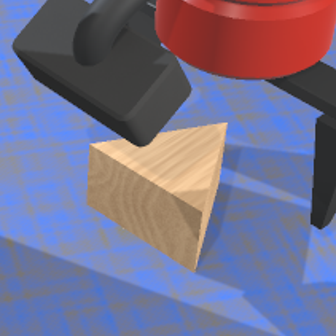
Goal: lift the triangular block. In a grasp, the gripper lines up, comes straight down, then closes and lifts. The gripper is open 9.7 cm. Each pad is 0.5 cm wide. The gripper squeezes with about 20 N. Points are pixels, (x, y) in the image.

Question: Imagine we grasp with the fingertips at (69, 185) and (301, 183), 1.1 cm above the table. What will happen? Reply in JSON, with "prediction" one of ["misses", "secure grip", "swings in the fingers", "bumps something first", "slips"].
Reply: {"prediction": "secure grip"}
